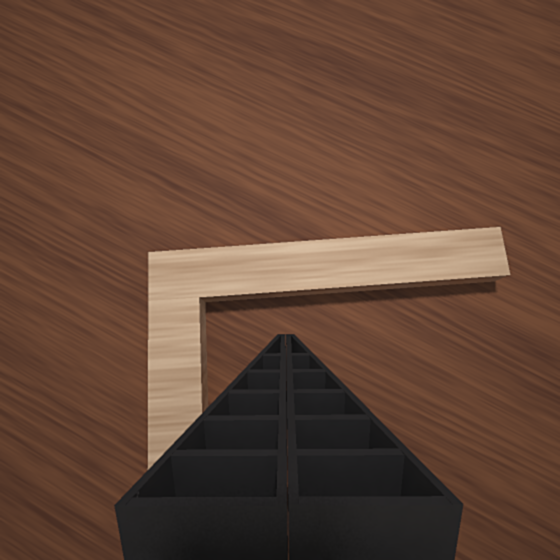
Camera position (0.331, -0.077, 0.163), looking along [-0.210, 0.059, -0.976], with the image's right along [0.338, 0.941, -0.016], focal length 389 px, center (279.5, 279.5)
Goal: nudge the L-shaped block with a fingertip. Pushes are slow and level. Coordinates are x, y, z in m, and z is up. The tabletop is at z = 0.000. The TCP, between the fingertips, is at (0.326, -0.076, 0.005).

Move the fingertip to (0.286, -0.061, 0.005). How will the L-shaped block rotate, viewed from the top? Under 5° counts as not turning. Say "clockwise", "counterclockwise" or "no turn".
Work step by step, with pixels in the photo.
The push goes from (286, 354) to (287, 251).
In the photo, it goes mostly up.
The center of mass is at (282, 300).
The push's line passes through the center of mass.
Pushing up, through the center of mass, slides it with almost no turn.
Answer: no turn

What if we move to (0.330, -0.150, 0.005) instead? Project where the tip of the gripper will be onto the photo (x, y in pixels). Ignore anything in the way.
(109, 429)

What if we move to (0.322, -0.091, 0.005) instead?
(245, 357)
